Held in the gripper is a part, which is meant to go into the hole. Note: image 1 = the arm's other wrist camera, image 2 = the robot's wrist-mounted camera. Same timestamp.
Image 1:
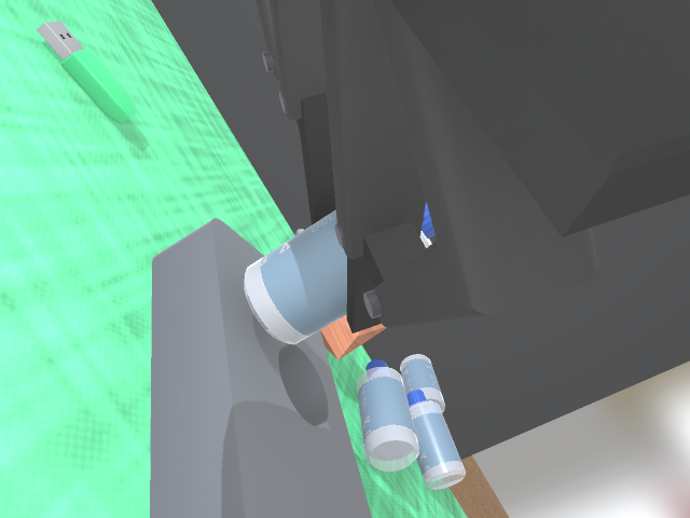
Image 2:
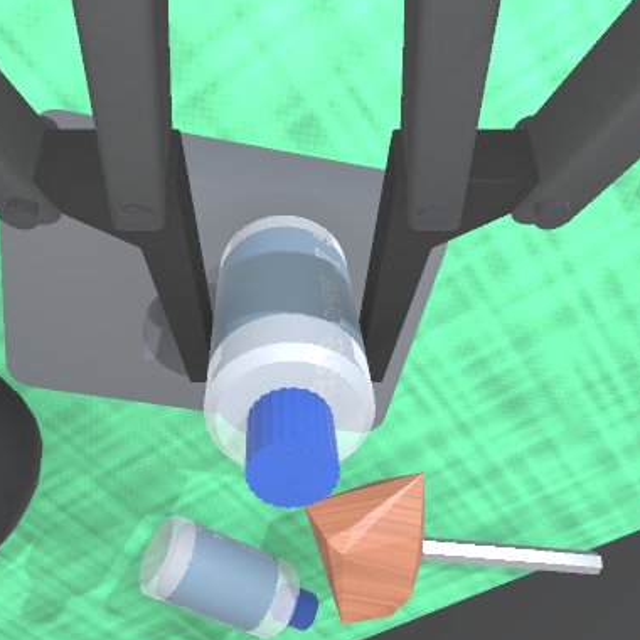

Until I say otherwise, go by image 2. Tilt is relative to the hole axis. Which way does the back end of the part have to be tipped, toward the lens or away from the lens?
Away from the lens
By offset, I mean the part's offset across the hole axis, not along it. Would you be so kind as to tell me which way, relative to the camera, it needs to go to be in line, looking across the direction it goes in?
Away from the camera
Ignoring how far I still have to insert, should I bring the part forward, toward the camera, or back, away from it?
I should bring it back.
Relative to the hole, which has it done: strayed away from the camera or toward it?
toward
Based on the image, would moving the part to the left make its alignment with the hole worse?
No
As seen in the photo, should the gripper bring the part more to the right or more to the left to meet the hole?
It should bring it more to the left.
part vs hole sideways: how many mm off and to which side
17.6 mm, right
